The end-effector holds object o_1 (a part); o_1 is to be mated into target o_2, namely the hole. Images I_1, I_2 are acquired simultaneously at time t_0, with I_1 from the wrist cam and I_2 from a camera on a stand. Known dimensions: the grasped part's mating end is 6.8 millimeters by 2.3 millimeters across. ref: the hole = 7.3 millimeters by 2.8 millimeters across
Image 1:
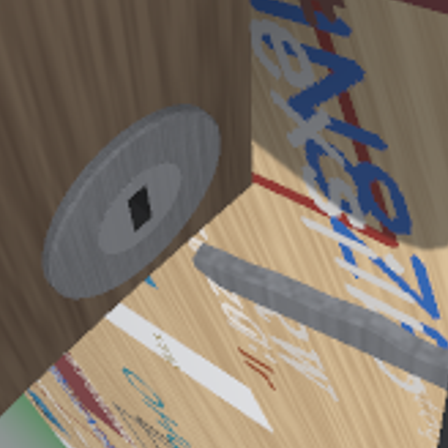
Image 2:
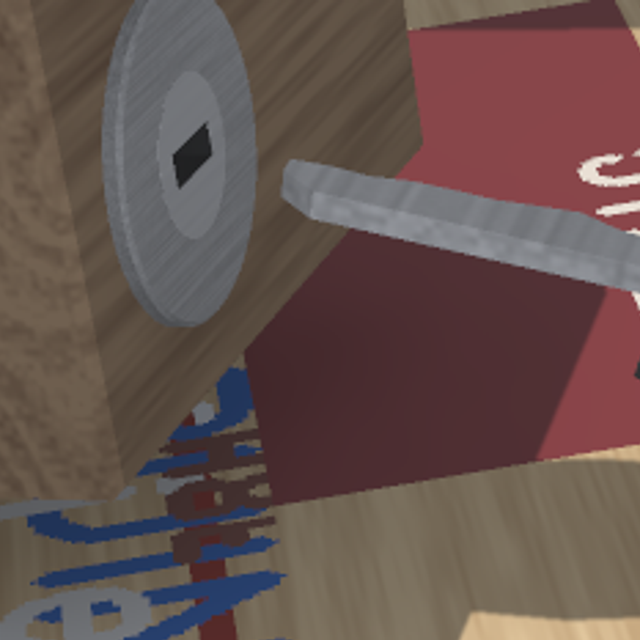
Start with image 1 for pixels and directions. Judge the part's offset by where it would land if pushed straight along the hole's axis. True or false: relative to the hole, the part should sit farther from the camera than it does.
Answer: False
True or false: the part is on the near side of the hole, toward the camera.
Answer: False
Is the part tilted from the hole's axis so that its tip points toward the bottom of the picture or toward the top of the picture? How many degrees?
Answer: down, 16 deg
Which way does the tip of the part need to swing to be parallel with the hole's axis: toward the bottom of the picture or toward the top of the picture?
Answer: up
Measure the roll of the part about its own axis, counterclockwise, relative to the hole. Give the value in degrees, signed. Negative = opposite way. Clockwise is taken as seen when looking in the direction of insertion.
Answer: +2
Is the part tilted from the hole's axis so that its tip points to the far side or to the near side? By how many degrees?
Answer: 0 deg
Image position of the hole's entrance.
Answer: (140, 208)
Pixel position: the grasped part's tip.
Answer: (198, 254)
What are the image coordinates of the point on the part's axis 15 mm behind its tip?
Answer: (315, 306)
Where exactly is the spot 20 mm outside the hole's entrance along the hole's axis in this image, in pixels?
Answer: (264, 317)
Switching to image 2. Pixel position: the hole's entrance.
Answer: (192, 155)
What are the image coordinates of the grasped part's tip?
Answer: (286, 177)
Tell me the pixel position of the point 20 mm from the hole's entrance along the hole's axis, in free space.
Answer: (433, 155)
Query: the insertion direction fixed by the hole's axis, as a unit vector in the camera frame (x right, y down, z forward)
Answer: [-0.95, -0.07, 0.32]
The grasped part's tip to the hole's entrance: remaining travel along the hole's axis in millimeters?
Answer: 8 mm
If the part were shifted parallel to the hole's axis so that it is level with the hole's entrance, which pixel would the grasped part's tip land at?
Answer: (185, 177)
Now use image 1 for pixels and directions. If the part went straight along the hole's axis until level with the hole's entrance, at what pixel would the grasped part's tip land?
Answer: (148, 211)
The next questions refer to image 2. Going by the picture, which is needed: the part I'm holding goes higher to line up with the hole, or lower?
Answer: higher
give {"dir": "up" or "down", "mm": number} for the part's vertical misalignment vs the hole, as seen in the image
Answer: {"dir": "down", "mm": 2}
